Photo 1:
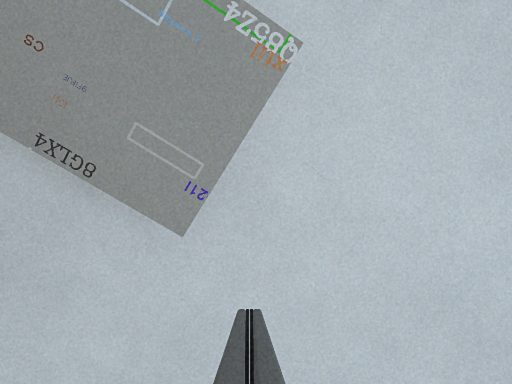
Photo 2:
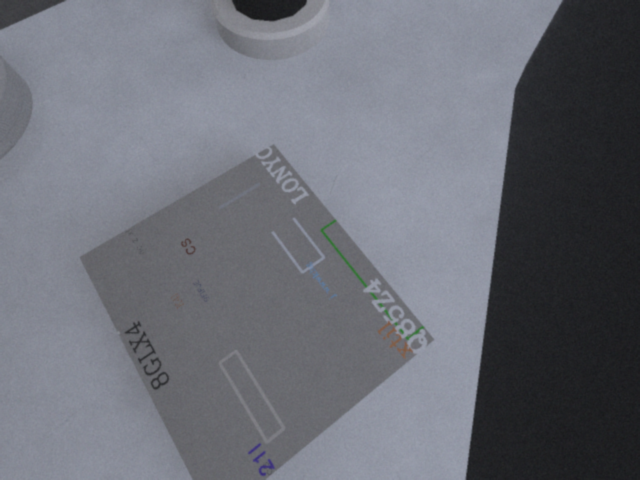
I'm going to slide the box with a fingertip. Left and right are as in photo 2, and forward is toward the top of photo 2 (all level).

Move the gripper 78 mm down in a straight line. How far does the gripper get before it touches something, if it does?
All the way
